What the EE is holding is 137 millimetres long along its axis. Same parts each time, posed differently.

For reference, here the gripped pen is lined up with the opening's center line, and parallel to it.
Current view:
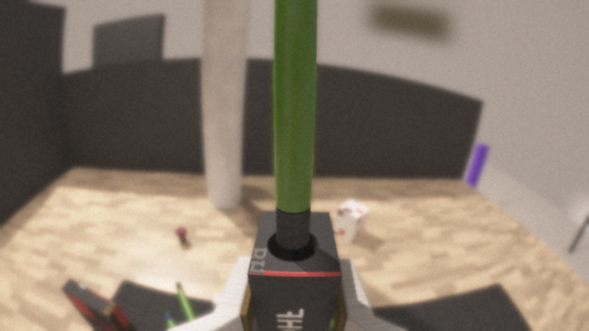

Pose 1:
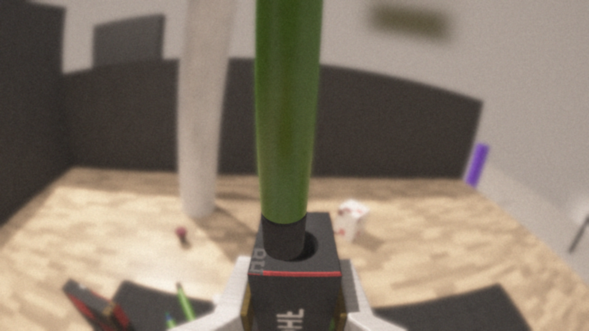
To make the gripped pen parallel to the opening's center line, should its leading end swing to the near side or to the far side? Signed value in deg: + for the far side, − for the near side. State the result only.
-10
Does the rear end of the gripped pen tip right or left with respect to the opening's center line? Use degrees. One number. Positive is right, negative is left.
1
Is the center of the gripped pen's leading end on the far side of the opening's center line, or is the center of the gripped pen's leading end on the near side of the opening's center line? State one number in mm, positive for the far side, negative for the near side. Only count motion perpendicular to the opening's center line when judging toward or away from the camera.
-11
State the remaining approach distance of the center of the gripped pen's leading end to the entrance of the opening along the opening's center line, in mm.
9 mm

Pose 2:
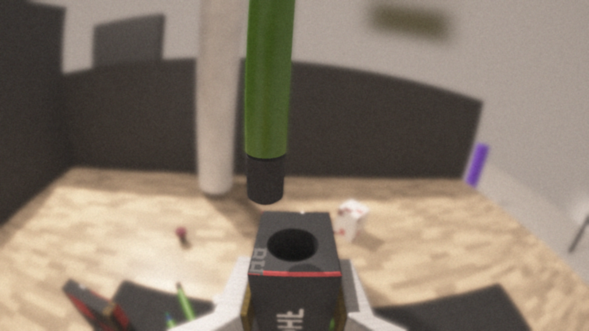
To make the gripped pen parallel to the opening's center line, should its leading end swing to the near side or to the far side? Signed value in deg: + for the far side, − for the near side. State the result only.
-4
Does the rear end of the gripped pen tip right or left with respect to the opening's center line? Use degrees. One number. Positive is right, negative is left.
3
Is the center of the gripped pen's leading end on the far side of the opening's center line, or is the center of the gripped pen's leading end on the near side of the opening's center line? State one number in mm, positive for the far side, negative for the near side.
0
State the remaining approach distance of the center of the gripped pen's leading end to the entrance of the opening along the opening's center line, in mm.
17 mm

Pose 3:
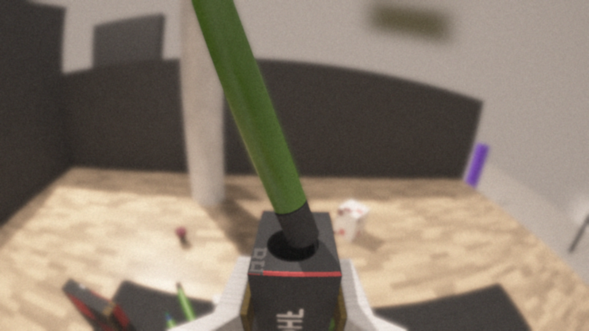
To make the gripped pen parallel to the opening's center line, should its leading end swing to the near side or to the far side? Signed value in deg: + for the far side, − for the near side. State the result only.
0
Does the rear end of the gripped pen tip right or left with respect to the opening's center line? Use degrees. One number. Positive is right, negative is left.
-20
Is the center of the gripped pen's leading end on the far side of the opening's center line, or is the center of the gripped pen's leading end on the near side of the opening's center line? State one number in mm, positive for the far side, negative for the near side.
1
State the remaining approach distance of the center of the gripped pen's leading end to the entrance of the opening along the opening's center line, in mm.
1 mm

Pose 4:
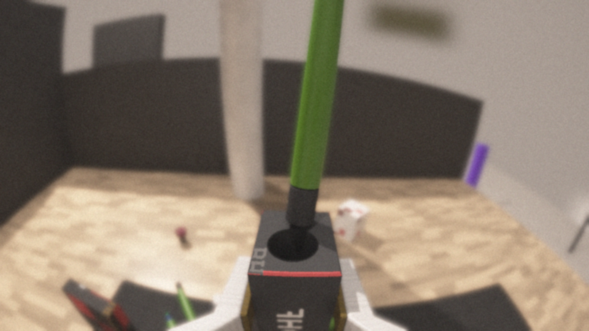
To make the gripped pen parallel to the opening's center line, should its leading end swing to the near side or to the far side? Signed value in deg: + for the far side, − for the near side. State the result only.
10
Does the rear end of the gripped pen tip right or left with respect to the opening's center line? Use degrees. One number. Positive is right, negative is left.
6
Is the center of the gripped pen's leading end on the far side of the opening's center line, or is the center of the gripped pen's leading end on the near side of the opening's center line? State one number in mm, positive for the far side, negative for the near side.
10
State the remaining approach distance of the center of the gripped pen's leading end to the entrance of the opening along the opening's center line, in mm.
1 mm

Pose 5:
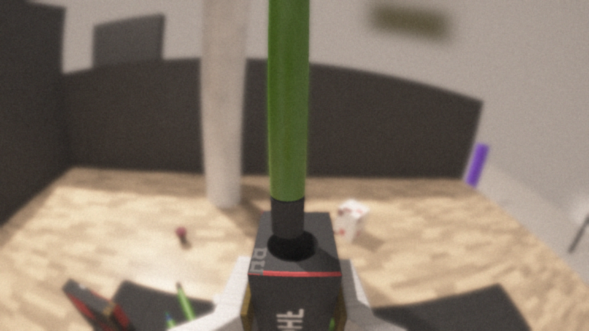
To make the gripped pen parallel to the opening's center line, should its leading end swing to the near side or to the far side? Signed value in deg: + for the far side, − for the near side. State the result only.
0
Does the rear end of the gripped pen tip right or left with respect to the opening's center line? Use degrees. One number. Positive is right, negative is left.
0
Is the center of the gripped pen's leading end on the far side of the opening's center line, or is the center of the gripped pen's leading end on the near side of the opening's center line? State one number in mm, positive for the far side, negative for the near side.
2
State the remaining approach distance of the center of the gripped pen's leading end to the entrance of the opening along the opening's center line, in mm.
3 mm

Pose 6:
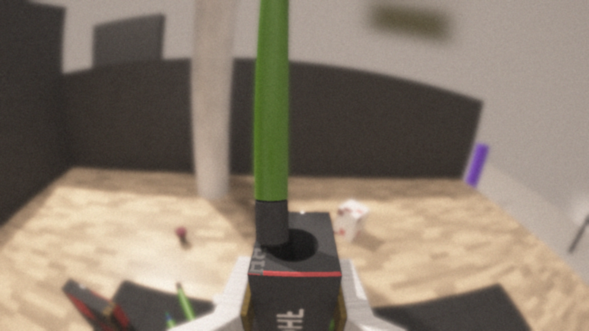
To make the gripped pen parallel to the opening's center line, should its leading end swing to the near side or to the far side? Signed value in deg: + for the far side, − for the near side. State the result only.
20
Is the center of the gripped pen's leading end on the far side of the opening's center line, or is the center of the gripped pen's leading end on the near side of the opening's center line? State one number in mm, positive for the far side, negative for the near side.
-1
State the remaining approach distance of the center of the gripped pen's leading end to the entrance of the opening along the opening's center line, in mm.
1 mm

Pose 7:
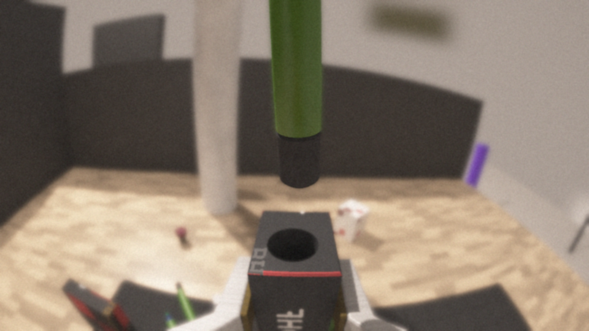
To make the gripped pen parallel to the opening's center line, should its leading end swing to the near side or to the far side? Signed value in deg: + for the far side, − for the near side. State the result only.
-10
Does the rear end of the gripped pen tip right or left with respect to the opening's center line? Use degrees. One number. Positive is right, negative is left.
-2
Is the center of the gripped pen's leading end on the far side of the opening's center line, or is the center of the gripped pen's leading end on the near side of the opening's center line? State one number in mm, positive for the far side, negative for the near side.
-3
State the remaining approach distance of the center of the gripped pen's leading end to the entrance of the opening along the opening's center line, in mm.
24 mm
